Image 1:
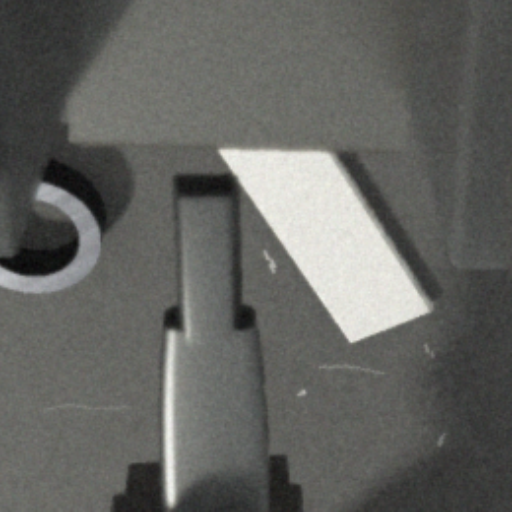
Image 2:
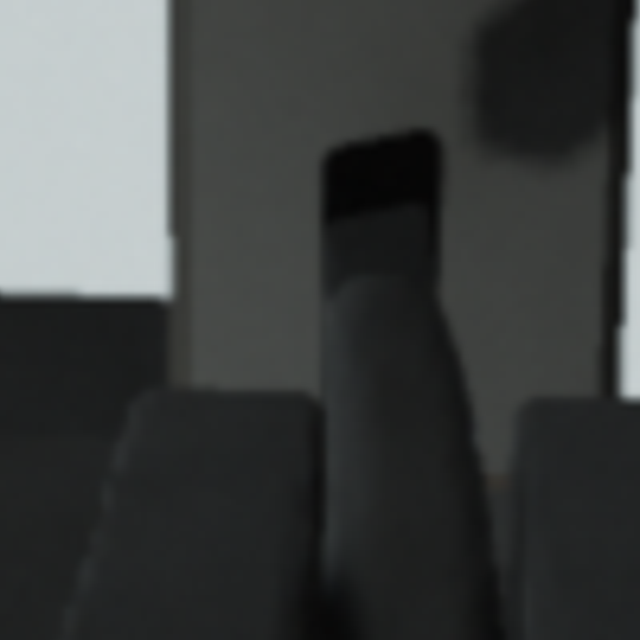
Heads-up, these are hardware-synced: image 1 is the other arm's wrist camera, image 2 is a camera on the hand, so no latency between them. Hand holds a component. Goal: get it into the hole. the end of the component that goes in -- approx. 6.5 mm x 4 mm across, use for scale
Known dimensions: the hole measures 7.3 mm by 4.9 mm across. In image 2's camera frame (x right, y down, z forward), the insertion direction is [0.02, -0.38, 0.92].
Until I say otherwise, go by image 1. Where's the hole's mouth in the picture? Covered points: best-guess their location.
(209, 107)
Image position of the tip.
(205, 185)
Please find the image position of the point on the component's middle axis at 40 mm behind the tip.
(216, 502)
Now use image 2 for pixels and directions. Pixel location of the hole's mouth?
(381, 216)
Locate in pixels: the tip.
(373, 285)
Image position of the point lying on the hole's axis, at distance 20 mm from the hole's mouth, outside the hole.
(372, 381)
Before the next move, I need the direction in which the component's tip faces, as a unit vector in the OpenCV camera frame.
[-0.02, -0.34, 0.94]
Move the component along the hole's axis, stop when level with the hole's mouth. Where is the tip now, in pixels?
(377, 222)
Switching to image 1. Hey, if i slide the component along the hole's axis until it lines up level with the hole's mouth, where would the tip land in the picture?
(206, 108)
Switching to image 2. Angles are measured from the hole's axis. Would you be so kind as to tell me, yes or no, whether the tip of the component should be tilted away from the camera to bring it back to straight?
No
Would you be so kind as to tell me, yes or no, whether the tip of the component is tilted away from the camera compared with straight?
Yes
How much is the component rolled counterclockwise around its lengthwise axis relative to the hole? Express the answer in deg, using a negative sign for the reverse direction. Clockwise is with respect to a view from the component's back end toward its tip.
0
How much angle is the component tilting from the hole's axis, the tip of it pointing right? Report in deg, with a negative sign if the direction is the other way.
-2
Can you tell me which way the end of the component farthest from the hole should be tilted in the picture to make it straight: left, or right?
Left
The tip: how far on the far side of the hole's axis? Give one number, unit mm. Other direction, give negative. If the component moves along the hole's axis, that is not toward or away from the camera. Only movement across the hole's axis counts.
0
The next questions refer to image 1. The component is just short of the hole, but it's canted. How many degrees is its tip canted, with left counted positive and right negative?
+3°
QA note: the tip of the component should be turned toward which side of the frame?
Right
